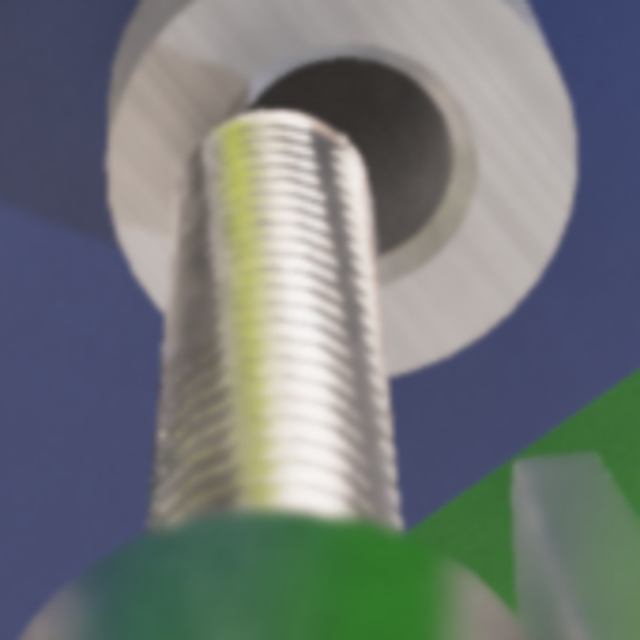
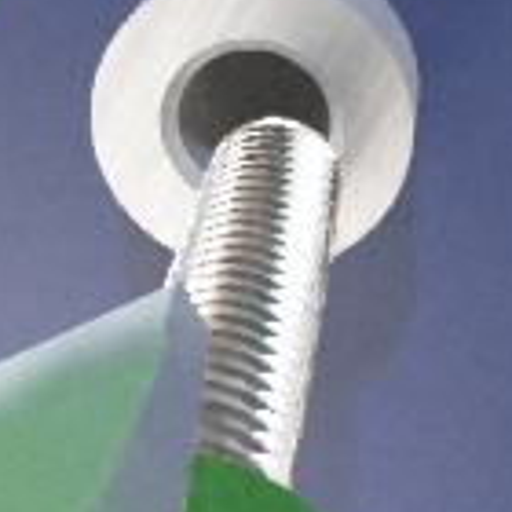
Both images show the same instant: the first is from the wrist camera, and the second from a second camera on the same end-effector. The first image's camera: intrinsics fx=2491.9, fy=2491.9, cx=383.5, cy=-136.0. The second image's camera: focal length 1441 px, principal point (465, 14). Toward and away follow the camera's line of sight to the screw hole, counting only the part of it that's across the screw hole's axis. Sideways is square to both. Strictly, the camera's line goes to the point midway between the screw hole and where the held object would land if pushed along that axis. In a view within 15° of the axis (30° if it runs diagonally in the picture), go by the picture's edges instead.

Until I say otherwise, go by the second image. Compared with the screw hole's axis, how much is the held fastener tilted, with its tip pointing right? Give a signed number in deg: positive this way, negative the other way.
-2

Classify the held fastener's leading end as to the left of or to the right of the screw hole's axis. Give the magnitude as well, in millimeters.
right, 3.0 mm

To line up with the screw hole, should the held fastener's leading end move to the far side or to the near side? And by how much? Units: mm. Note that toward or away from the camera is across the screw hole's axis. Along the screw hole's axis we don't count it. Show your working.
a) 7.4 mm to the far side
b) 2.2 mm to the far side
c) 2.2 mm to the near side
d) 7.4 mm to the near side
The second image: tip at (277, 175), screw hole at (251, 126)
The first image: tip at (273, 196), screw hole at (344, 170)
Let g be the gap along the axis, d the offset away from the second image's camera, and s the offset to the right in the second image
s ≈ 3.0 mm
In the second image it looks 2.6 mm out along the axis: 0.4 g + 0.92 d - 0.03 s = 2.6
In the first image it looks 0.6 mm out along the axis: 0.4 g - 0.75 d + 0.52 s = 0.6
Solving: g = 1.7 mm, d = 2.2 mm
=> c

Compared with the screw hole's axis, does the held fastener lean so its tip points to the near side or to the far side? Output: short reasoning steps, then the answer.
If it were straight, the held fastener would be seen about 25° from end-on
It's seen about 27° from end-on
Its tail end leans 27 - 25 = 2° to the far side, so its tip points to the near side
=> near side

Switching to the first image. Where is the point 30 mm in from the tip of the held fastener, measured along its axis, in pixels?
(273, 514)

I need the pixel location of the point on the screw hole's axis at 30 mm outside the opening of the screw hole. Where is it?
(403, 471)

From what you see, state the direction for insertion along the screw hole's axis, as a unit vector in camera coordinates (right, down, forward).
[-0.09, -0.28, 0.95]

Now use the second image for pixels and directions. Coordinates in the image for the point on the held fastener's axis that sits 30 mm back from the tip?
(213, 419)

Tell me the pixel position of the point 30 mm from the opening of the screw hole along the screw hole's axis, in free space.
(165, 329)

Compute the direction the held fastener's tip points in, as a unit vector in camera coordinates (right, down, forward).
[-0.01, -0.34, 0.94]

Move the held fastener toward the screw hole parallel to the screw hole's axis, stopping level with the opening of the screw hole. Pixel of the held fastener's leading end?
(280, 166)

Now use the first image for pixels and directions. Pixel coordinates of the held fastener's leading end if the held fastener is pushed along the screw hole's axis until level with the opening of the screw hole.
(271, 183)
